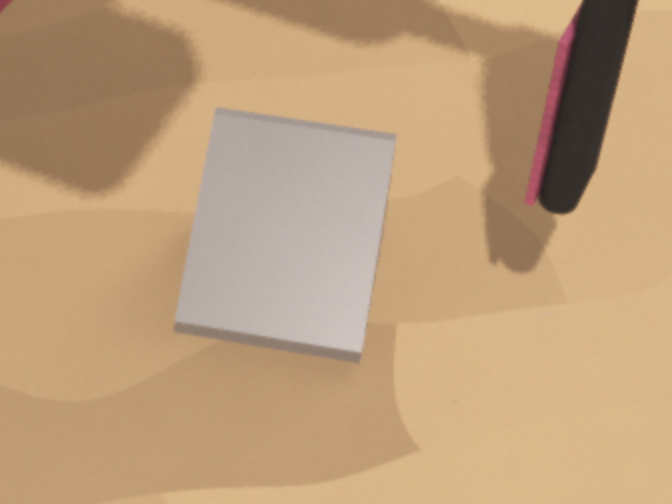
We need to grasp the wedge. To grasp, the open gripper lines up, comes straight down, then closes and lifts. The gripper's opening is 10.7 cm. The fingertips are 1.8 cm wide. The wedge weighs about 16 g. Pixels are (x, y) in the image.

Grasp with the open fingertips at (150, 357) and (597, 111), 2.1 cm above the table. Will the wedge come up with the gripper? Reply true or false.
false
